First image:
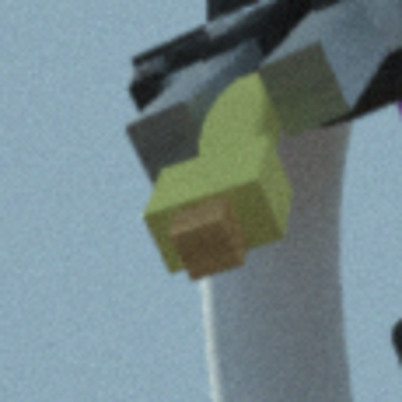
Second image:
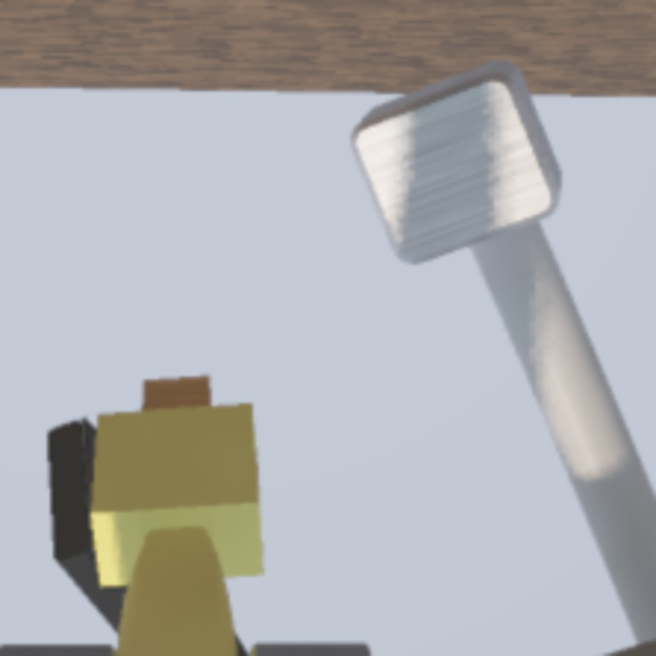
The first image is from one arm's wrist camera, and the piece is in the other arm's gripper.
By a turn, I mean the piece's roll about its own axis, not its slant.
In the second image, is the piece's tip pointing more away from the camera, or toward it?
Away
